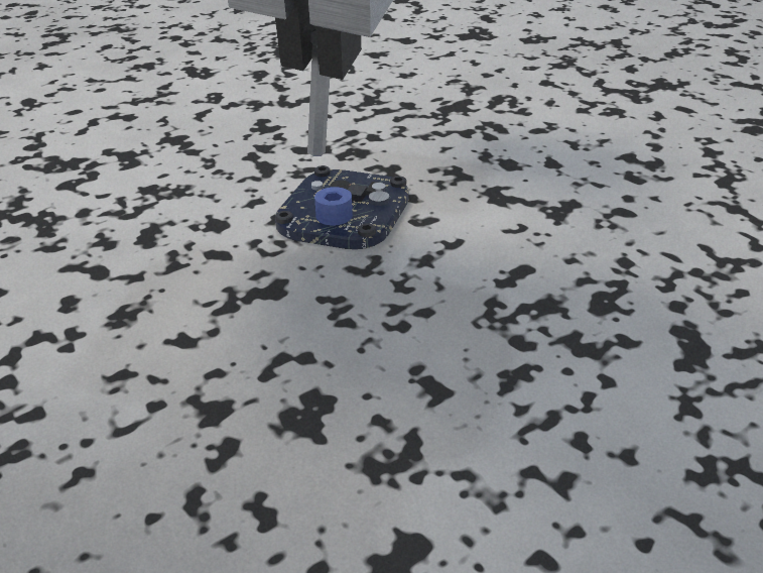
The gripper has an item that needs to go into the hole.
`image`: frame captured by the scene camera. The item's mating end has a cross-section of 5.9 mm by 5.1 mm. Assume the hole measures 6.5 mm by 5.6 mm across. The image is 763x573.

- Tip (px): (316, 153)
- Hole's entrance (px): (333, 196)
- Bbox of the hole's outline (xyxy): [324, 191, 341, 200]
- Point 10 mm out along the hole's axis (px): (331, 170)
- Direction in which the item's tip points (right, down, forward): [-0.10, 0.82, 0.56]
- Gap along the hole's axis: 21.6 mm
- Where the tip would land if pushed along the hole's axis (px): (320, 211)
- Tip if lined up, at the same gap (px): (329, 139)
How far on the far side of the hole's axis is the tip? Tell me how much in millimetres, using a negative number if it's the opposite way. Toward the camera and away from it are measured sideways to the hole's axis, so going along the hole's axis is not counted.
-9.9
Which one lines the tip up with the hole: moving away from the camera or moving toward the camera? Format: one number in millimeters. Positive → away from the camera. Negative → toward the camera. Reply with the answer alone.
9.9
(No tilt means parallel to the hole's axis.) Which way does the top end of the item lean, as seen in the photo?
Right
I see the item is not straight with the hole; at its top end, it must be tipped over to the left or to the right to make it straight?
It must be tipped to the left.
